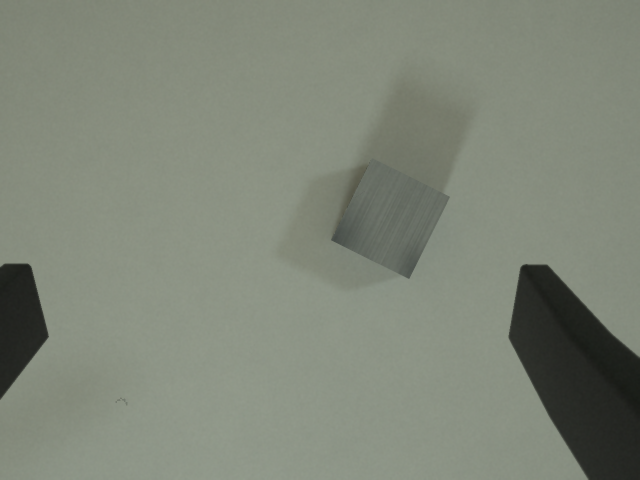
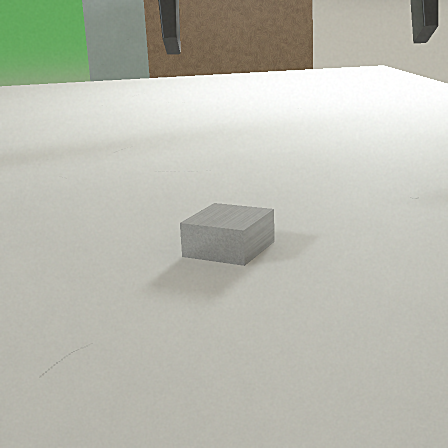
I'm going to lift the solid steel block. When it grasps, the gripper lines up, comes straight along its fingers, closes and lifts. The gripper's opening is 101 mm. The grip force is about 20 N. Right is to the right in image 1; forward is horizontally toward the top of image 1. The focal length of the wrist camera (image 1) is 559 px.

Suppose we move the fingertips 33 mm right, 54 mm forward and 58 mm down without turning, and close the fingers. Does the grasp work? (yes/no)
no

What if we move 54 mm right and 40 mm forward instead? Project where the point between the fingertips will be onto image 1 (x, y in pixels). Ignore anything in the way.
[532, 115]

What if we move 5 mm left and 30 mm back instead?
[251, 444]

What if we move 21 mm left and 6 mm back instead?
[178, 332]
